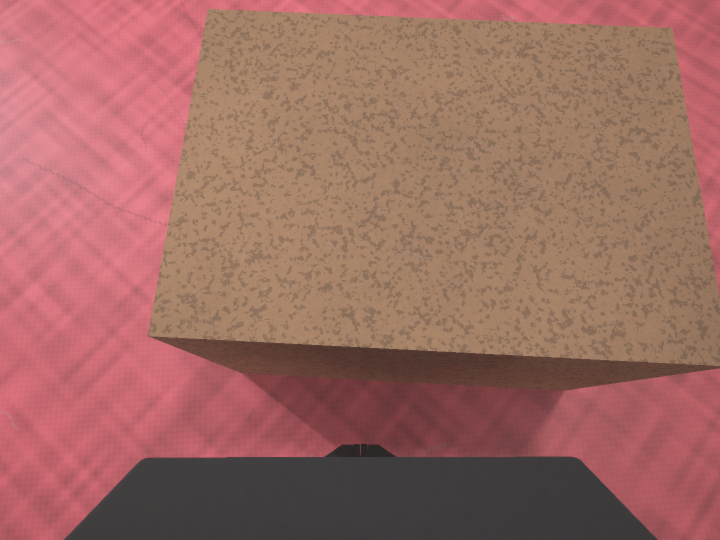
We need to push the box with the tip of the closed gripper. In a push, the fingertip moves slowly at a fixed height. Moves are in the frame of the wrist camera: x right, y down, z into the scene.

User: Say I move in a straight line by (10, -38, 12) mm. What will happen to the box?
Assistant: It slides along with almost no turn.

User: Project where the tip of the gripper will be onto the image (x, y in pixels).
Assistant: (391, 324)

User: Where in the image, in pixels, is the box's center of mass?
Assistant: (417, 232)

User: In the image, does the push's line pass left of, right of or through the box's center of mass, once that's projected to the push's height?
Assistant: Through it

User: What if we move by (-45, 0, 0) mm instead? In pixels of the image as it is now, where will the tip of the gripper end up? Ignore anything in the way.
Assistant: (210, 454)
